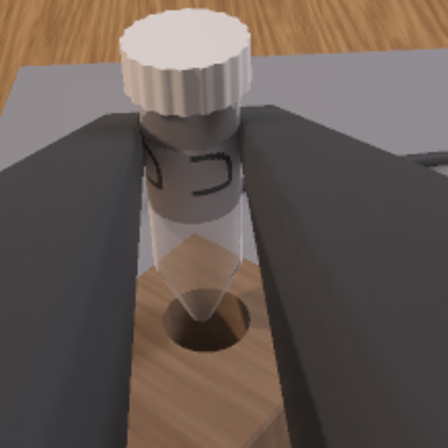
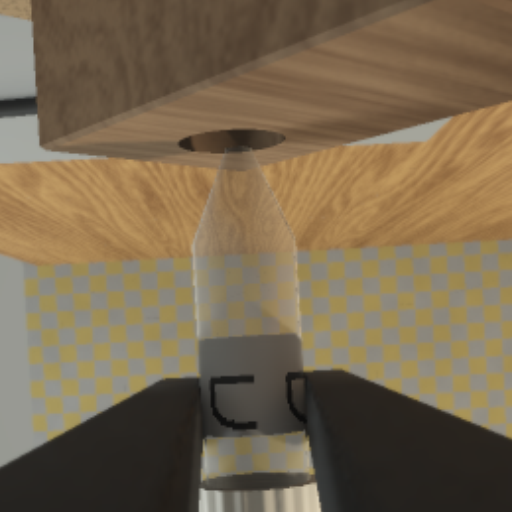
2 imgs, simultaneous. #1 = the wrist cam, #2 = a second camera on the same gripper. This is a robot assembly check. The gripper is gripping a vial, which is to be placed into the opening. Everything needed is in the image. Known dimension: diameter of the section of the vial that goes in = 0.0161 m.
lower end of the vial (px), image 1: (201, 313)
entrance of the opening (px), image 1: (206, 318)
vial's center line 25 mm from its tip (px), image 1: (195, 211)
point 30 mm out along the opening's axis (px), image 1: (200, 191)
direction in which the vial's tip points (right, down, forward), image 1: [0.06, 0.85, 0.52]
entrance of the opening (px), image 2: (231, 141)
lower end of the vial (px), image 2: (238, 149)
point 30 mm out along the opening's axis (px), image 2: (242, 335)
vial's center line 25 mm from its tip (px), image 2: (247, 310)
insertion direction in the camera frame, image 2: [-0.05, -1.00, -0.03]
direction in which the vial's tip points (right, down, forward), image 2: [-0.06, -1.00, 0.01]
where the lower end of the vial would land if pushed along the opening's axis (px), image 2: (237, 142)
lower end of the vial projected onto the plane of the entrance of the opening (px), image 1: (201, 317)
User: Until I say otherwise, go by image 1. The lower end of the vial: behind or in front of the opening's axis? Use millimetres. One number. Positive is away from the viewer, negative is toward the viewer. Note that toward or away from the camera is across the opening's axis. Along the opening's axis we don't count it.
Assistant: +0.3
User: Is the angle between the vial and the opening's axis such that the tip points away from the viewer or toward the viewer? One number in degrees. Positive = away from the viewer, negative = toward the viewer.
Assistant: +2
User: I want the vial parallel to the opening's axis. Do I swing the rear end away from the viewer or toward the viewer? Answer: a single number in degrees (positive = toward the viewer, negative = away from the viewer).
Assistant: -2
